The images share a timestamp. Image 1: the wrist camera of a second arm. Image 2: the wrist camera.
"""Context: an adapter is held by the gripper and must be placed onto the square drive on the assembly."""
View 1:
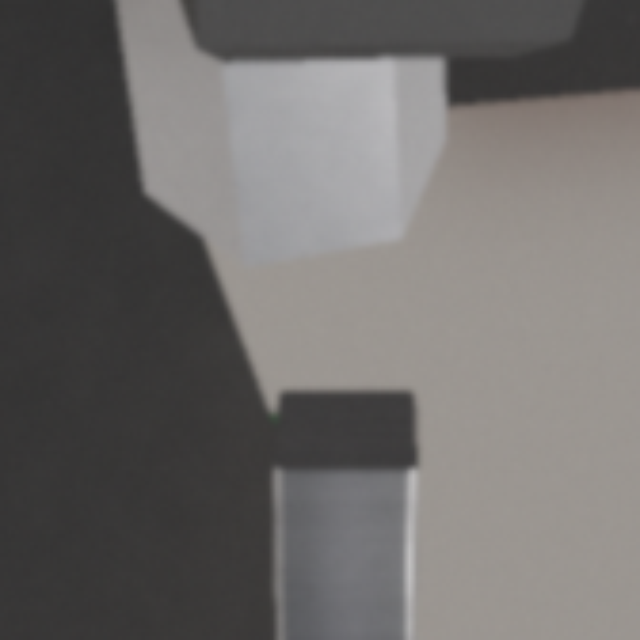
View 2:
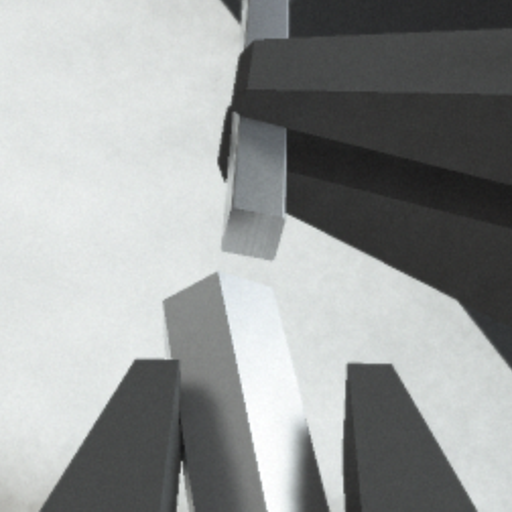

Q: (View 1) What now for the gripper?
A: Swing the adapter's back end 3.0° to the right and 12.7° further from the camera, pivoting on its leading end. Roll it 11.7° clockwise, as seen from its back end. Move the adapter 2 mm to the right and 3 mm nearer to the camera. Then guide it straight on.
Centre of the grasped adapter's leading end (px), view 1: [297, 170]
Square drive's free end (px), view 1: [346, 429]
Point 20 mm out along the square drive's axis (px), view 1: [346, 25]
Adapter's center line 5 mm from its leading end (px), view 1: [289, 81]
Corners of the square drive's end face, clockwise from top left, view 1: [277, 390], [415, 390], [419, 470], [274, 470]
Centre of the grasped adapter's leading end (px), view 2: [217, 314]
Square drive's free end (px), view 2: [252, 234]
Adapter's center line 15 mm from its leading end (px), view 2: [240, 431]
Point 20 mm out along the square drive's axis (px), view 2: [246, 361]
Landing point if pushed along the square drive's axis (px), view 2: [223, 244]
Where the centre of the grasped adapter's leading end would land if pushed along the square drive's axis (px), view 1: [300, 392]
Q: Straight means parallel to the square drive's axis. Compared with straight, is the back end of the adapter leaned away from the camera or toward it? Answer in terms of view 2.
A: Away from the camera
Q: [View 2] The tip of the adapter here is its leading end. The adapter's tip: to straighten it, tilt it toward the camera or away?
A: Away, by 4.9°.
